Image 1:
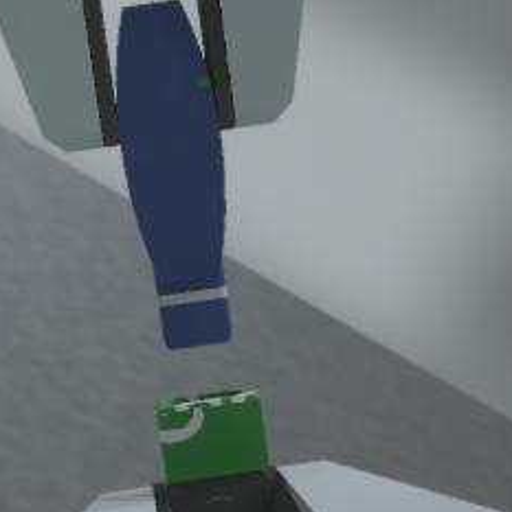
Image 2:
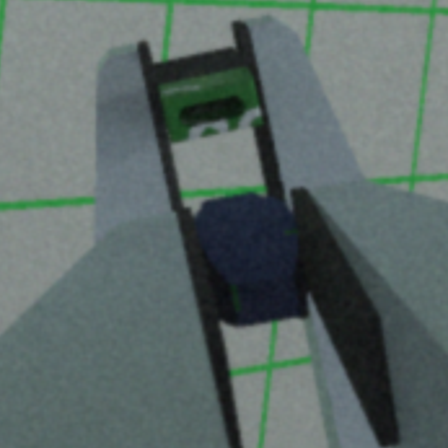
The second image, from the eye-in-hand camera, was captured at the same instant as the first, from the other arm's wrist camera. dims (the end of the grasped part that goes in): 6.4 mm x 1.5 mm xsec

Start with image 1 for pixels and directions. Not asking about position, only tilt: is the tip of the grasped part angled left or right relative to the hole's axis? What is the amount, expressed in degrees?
0.0°
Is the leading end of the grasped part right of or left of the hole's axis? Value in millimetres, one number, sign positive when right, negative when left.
0.1
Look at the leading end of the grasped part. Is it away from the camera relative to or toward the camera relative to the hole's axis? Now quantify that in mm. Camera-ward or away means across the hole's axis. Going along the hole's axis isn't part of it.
Toward, 8.3 mm
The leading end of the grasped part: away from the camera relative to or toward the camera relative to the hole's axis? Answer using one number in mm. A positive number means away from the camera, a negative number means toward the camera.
-8.3
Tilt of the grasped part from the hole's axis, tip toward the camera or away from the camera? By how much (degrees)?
0.0°
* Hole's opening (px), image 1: (205, 396)
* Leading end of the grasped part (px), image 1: (199, 344)
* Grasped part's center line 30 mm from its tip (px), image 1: (152, 22)
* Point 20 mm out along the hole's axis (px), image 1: (177, 199)
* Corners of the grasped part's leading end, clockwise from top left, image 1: (168, 347), (228, 339), (229, 341), (169, 350)
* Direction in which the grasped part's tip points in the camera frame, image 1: [0.15, 0.99, 0.09]
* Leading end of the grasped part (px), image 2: (230, 201)
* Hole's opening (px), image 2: (212, 111)
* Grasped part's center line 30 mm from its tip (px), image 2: (263, 295)
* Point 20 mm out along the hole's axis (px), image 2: (229, 152)
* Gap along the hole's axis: 6.9 mm
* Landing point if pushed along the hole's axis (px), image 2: (224, 185)
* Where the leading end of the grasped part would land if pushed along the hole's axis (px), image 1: (209, 416)
